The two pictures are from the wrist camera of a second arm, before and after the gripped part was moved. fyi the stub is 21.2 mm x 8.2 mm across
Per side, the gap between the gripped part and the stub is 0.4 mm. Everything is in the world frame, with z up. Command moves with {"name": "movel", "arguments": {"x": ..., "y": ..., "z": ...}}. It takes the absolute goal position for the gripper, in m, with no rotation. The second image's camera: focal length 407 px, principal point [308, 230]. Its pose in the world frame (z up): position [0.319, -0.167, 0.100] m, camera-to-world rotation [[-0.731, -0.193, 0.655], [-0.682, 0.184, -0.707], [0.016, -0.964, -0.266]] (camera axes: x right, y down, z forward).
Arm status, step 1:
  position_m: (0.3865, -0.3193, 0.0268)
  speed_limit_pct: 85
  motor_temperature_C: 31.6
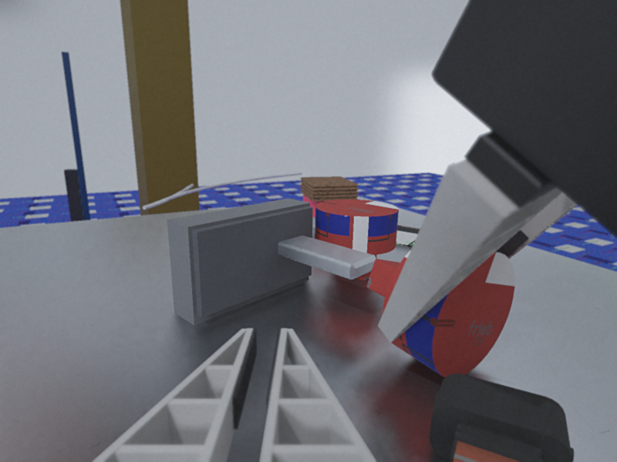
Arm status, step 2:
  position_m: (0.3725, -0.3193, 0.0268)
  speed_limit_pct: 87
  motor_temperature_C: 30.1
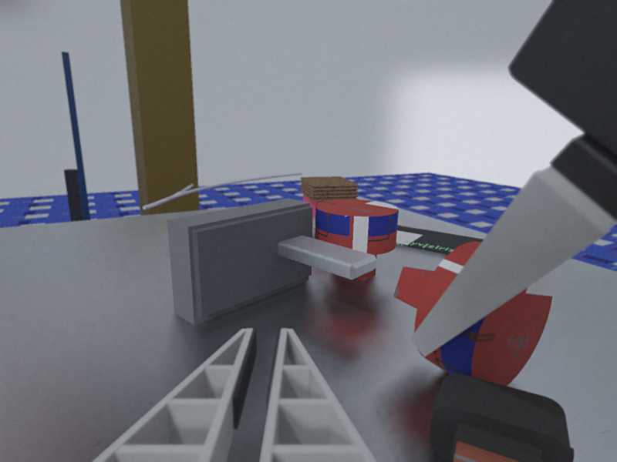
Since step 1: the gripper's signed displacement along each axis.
(-0.0140, 0.0000, 0.0000)
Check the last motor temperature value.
30.1 C
